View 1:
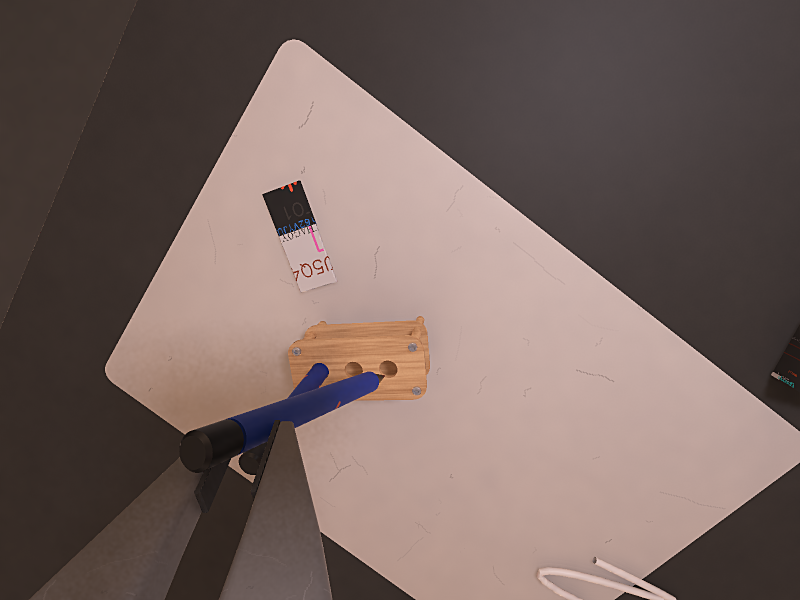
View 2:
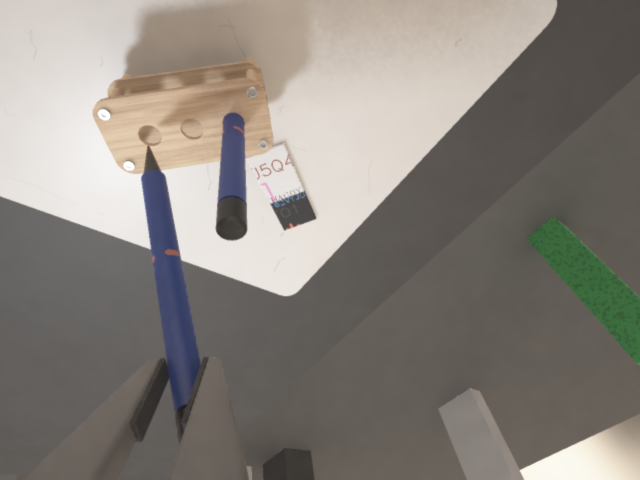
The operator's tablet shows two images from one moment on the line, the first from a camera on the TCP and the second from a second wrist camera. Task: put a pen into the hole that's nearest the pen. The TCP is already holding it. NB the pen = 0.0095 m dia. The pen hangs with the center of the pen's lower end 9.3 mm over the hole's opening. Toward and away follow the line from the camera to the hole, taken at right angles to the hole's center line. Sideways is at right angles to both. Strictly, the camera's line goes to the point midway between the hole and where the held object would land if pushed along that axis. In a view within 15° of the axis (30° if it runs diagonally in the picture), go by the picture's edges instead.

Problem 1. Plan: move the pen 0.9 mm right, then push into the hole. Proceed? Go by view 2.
No. That move goes the wrong way. Tilt the pen's back end 18 degrees left and 9 degrees closer to the camera, pivoting on its leading end. Move the pen 0.9 mm left. Then push it straight in.
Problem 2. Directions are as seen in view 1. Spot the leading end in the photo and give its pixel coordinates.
[383, 376]
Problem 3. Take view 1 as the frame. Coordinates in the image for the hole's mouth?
[388, 369]
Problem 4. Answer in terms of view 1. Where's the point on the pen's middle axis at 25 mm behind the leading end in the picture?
[364, 383]
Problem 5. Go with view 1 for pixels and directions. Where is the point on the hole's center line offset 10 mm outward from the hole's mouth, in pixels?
[384, 377]
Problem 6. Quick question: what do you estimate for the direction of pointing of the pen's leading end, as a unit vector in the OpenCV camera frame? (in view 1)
[0.31, 0.05, 0.95]
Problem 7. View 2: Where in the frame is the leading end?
[148, 146]
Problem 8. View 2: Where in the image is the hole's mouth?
[150, 135]
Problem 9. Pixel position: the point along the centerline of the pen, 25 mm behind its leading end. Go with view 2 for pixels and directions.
[155, 189]
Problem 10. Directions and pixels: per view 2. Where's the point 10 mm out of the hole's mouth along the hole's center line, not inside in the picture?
[146, 146]
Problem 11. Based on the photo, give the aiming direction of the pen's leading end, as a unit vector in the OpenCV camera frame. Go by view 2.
[-0.33, -0.81, 0.48]
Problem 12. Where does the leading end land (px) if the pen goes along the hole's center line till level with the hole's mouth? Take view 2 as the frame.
[152, 136]
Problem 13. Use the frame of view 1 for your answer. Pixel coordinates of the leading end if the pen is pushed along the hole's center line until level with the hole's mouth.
[387, 368]
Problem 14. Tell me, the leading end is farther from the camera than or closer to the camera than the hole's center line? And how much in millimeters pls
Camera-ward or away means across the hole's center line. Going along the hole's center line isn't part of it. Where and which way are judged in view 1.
0.4 mm closer
